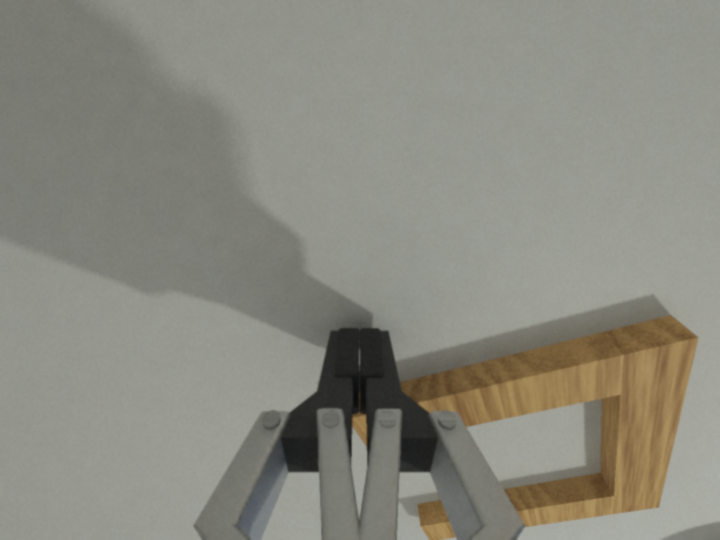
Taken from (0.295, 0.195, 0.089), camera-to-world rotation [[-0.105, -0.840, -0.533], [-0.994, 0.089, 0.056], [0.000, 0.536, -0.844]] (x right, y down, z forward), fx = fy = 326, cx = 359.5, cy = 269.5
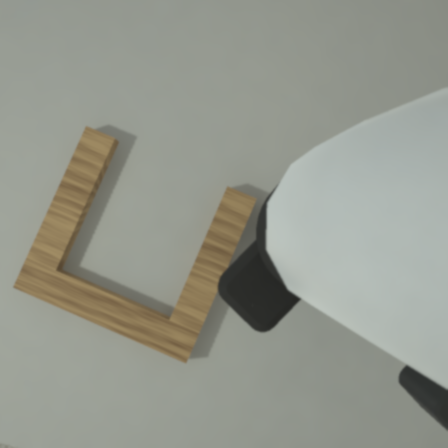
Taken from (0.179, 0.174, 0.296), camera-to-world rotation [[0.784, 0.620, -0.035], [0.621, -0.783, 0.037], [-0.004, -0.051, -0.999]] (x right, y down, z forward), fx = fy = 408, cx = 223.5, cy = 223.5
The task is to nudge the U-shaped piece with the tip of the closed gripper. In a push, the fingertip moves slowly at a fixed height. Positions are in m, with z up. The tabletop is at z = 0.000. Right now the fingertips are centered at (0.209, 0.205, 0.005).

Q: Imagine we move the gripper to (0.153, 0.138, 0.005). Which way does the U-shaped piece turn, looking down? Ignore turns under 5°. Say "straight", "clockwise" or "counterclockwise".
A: straight
